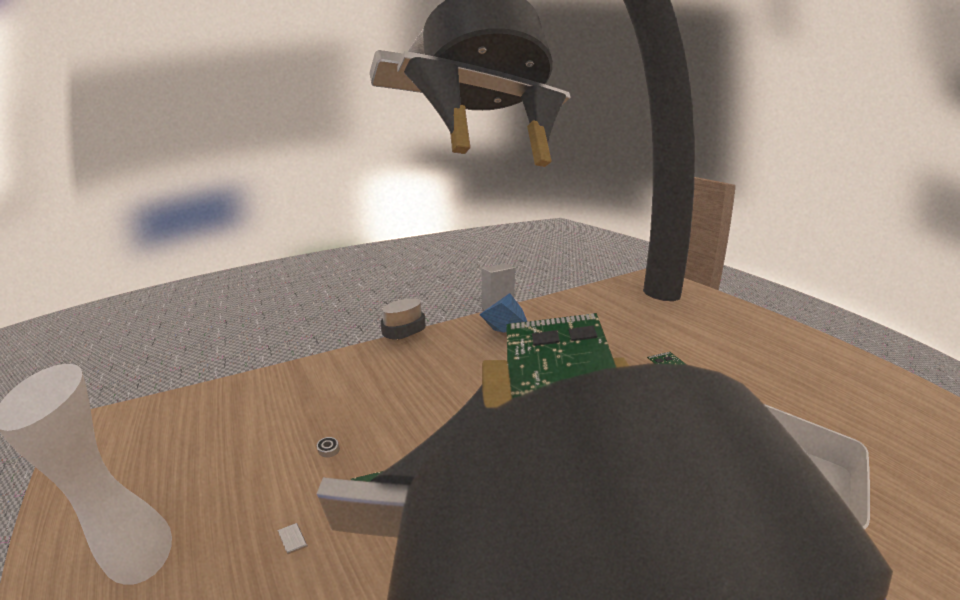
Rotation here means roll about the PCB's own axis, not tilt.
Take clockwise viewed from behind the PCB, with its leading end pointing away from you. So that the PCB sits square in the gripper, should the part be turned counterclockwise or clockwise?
clockwise
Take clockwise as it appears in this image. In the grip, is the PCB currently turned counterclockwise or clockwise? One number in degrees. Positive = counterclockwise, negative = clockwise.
10
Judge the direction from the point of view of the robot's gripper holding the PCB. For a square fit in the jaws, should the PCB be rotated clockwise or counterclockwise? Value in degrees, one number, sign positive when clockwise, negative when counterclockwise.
10
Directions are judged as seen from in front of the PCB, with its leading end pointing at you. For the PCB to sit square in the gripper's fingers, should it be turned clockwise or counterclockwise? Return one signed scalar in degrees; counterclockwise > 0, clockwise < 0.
10
